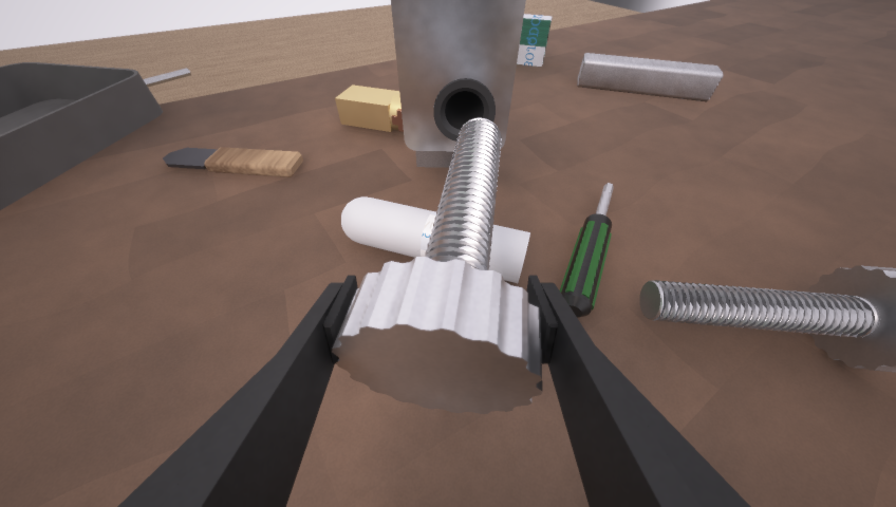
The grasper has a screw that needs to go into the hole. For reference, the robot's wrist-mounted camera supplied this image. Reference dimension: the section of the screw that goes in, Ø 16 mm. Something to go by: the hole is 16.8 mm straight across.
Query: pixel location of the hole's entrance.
(464, 113)
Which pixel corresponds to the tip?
(479, 138)
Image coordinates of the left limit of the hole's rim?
(445, 116)
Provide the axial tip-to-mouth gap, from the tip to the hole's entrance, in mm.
27.6
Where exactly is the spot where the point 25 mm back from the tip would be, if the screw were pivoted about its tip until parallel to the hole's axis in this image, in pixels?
(484, 178)
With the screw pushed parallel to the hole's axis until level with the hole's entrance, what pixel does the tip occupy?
(475, 105)
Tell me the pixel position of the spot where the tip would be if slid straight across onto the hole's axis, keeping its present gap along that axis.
(466, 146)
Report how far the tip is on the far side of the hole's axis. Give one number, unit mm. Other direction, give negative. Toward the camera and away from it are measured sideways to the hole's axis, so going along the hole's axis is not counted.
-2.5
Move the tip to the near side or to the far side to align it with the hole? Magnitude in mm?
2.5 mm to the far side
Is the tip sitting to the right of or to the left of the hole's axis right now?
Right
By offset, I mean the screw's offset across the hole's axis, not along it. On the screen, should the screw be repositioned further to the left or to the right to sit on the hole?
It should be repositioned further to the left.
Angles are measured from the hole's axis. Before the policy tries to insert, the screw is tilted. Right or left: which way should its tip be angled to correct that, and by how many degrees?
Left, 9 degrees
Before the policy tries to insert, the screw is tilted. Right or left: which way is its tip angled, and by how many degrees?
Right, 9 degrees
